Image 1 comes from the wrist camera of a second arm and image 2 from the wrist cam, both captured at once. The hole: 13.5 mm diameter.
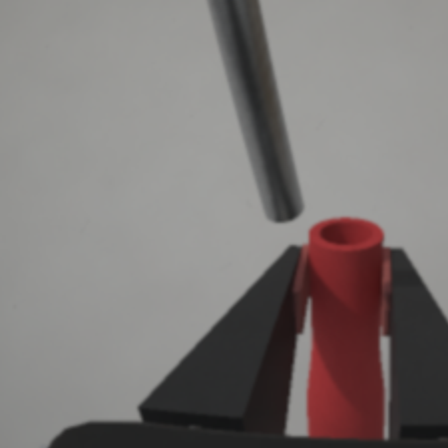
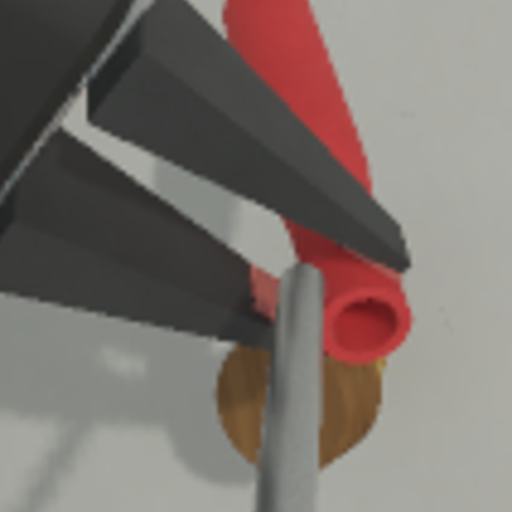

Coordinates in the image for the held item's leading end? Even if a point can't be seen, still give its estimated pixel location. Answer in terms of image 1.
(284, 208)
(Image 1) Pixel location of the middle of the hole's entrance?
(346, 233)
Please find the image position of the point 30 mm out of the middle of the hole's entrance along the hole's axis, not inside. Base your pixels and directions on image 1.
(346, 116)
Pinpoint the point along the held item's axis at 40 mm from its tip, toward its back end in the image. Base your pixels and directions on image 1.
(238, 23)
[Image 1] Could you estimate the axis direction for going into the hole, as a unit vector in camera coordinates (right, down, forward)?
[-0.02, 0.93, 0.38]
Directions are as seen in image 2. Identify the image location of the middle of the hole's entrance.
(365, 325)
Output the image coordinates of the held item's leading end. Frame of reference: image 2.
(302, 285)
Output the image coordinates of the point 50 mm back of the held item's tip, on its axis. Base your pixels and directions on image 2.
(292, 409)
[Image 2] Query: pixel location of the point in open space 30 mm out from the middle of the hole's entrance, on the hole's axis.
(397, 430)
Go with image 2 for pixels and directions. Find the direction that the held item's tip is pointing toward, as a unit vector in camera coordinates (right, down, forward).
[-0.02, -0.46, 0.89]
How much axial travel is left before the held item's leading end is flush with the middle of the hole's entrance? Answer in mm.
18.9 mm
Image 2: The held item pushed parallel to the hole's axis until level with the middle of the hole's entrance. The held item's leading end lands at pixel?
(285, 222)
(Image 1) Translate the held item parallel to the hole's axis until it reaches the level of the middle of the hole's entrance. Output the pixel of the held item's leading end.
(287, 291)
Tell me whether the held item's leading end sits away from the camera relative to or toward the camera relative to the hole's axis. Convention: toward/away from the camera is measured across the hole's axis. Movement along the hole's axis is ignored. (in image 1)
toward
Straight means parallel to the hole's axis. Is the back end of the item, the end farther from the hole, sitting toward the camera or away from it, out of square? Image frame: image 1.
Toward the camera
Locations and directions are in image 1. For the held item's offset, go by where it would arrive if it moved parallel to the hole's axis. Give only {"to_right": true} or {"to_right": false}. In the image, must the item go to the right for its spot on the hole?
{"to_right": true}
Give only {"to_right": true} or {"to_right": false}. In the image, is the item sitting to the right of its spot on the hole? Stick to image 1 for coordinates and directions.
{"to_right": false}
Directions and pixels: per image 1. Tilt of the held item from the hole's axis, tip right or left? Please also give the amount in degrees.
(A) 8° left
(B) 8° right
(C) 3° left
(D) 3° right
B
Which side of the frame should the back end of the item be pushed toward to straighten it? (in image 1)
Right
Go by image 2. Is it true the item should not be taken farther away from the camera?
No
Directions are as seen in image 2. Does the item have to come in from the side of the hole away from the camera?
No
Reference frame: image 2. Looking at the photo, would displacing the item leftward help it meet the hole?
No
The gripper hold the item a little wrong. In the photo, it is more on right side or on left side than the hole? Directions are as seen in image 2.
Left side
